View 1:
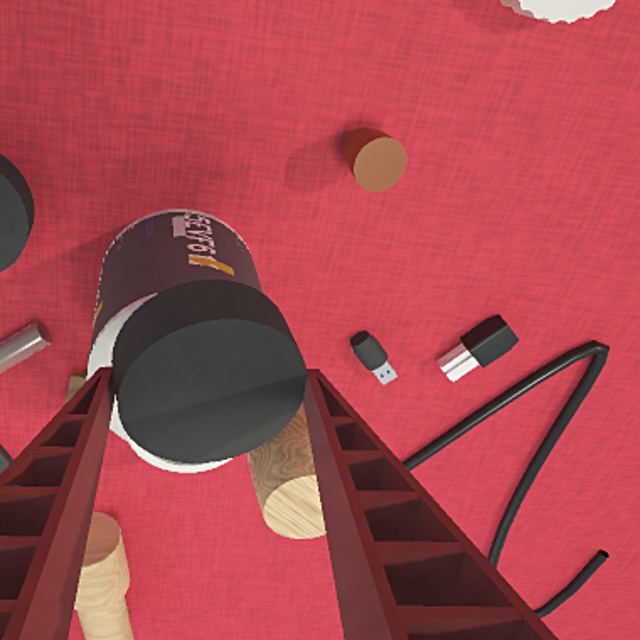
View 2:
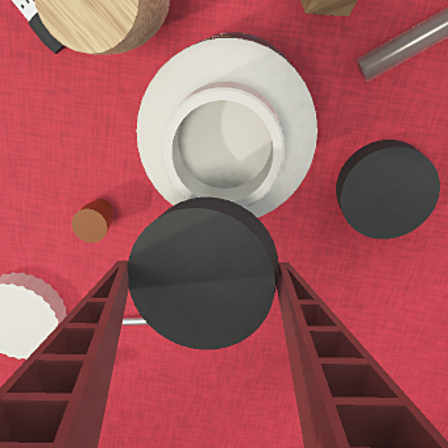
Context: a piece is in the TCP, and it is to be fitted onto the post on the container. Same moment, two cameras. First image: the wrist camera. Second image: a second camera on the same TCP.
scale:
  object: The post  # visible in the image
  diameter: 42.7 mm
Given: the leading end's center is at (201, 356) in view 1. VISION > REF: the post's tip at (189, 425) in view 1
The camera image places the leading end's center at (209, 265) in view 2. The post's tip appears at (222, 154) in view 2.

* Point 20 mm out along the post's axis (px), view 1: (193, 468)
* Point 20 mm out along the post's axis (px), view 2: (218, 169)
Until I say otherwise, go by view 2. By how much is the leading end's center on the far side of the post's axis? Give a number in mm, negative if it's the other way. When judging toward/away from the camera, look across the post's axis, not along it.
35.8
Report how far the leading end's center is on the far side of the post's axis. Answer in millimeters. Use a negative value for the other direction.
35.8
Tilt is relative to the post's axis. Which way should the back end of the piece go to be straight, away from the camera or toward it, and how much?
Away from the camera, 5 degrees.
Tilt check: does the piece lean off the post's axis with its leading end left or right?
Right
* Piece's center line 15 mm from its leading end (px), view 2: (200, 280)
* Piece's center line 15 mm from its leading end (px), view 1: (212, 392)
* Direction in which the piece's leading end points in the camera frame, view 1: [-0.18, -0.68, 0.71]
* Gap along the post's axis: 14.3 mm
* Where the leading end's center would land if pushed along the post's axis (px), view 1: (198, 329)
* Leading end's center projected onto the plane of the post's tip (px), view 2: (211, 249)
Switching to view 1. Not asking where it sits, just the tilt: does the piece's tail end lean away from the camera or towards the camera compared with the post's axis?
Away
